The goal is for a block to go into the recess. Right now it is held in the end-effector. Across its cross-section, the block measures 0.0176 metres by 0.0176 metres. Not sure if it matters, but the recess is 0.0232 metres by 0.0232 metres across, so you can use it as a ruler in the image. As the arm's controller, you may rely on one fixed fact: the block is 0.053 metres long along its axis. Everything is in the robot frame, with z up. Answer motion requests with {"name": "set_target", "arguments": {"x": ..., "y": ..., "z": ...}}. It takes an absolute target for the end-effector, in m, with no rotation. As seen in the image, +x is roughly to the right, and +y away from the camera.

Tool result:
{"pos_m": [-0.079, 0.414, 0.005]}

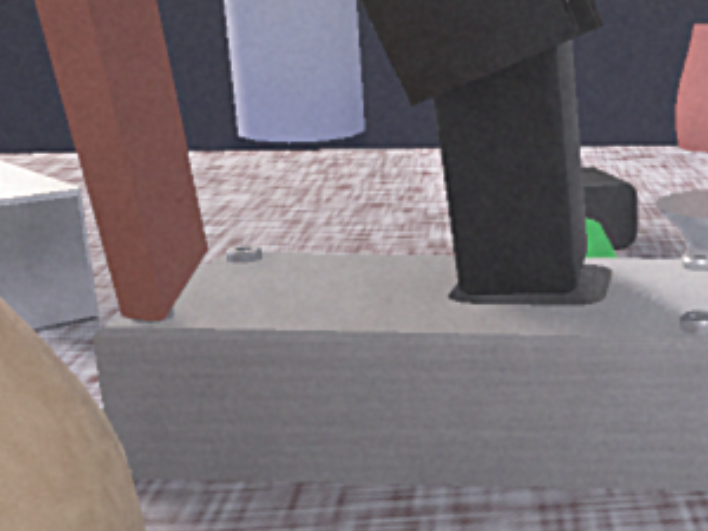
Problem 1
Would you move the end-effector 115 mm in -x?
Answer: {"name": "set_target", "arguments": {"x": -0.194, "y": 0.414, "z": 0.005}}
